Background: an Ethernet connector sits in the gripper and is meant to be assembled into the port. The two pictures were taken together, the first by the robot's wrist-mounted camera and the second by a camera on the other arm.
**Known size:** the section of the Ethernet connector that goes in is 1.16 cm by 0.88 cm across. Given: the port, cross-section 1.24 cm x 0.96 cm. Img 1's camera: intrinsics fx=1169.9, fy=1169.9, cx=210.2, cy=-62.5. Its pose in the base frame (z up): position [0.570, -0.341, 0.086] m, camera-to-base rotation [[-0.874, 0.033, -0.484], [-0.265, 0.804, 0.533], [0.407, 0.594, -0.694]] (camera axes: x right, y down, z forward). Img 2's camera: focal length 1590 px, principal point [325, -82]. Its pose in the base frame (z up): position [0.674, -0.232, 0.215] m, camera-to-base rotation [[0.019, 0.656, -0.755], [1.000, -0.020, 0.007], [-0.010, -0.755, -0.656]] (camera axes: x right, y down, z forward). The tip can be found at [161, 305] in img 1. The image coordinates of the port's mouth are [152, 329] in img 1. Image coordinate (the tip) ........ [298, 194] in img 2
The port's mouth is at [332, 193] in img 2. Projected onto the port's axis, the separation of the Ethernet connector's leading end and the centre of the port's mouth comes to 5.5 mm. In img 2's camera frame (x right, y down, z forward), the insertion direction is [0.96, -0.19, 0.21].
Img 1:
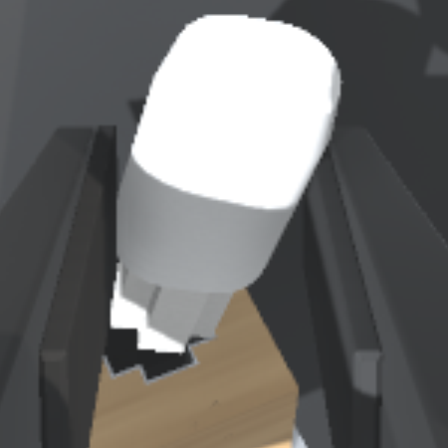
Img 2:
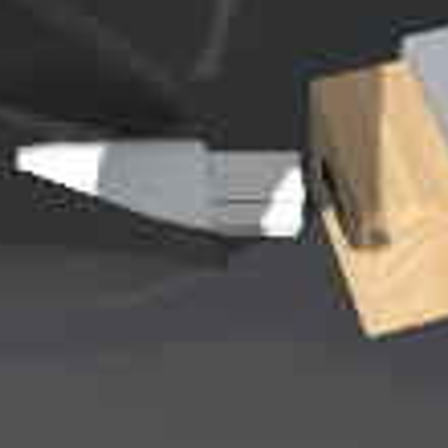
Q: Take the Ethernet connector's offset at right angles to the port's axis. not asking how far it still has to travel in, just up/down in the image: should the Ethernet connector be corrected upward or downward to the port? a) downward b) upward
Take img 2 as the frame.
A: a

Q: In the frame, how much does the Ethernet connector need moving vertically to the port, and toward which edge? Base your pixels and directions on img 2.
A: 1.2 mm, toward the bottom edge
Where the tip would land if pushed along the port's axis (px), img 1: [161, 332]
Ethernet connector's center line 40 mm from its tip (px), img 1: [247, 93]
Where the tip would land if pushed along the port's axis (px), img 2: [331, 186]
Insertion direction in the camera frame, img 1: [-0.02, 0.77, 0.64]

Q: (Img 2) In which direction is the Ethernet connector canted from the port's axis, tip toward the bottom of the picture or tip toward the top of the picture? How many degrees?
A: Down, 12.5°

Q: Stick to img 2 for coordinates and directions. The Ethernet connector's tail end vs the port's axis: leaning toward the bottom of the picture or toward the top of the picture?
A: Up

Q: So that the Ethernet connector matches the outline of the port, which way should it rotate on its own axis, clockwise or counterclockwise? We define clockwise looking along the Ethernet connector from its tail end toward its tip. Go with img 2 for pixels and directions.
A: Counterclockwise

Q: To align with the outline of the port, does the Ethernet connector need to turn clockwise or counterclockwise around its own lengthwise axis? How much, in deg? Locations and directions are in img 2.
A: Counterclockwise, 24.0°
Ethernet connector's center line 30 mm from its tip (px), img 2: [107, 196]
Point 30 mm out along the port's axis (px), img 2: [148, 238]
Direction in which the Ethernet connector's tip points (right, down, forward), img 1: [-0.22, 0.70, 0.68]
